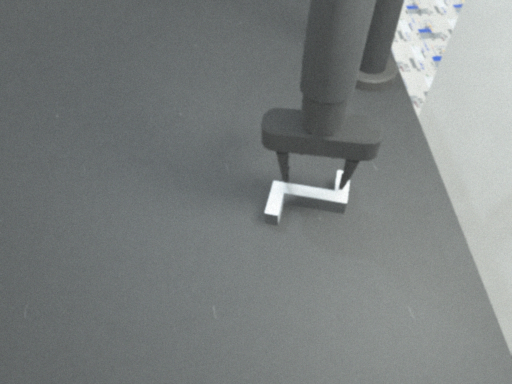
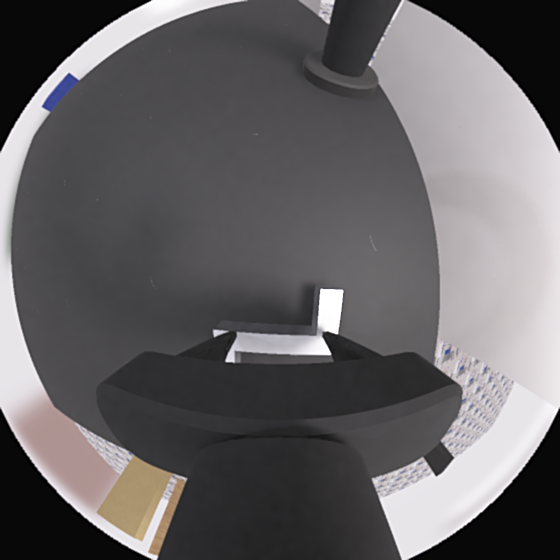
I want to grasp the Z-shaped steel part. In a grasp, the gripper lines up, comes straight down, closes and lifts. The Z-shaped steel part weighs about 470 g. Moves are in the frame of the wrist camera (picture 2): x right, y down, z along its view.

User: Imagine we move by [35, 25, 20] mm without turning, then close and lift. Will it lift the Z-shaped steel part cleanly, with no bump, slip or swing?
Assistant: No.

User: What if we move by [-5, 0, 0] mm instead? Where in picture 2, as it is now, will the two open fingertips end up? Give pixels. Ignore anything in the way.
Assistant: [230, 333] and [315, 334]

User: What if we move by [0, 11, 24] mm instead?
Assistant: [243, 338] and [315, 338]

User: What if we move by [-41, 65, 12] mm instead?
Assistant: [202, 393] and [268, 399]
